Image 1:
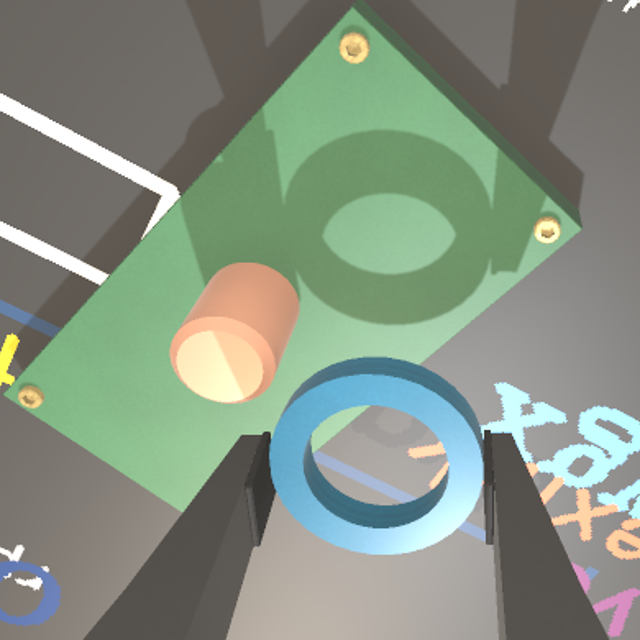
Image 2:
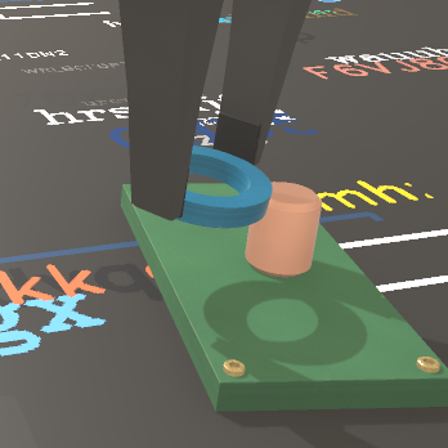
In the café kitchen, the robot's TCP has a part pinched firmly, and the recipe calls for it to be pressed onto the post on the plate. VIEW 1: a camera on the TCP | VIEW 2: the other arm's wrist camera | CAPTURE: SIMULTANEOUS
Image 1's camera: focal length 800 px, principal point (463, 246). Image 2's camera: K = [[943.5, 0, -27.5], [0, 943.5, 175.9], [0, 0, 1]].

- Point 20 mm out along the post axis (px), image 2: (297, 135)
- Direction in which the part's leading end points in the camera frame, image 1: [0.04, -0.35, 0.93]
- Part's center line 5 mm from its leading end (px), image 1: (377, 462)
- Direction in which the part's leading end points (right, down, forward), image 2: [-0.11, 0.88, 0.46]
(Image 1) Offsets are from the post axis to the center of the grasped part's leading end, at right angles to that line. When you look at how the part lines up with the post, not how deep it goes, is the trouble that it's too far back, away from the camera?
Yes
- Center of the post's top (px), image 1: (219, 367)
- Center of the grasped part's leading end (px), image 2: (198, 194)
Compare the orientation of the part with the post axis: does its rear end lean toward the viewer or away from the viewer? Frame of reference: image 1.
Toward
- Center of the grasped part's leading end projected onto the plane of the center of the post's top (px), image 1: (384, 430)
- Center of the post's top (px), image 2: (288, 192)
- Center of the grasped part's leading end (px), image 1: (380, 447)
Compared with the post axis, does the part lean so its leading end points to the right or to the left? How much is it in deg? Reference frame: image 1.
Right, 3 degrees
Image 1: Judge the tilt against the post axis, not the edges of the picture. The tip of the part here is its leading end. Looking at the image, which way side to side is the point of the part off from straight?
Right
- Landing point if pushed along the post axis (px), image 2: (196, 209)
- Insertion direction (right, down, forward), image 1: [0.03, -0.46, 0.89]
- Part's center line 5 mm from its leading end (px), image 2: (201, 179)
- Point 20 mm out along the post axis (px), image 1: (185, 433)
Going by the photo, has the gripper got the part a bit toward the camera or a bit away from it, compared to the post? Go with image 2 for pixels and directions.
A bit toward the camera, 23 mm.
